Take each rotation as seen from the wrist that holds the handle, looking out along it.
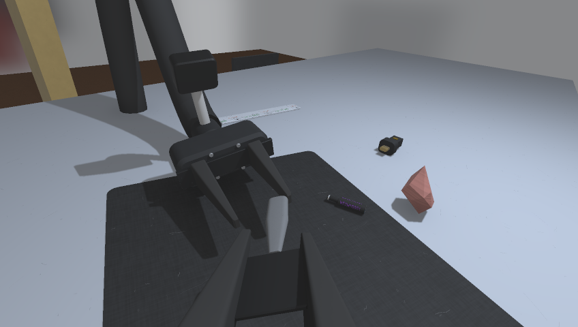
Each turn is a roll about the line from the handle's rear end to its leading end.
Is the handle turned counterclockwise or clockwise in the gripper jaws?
Counterclockwise
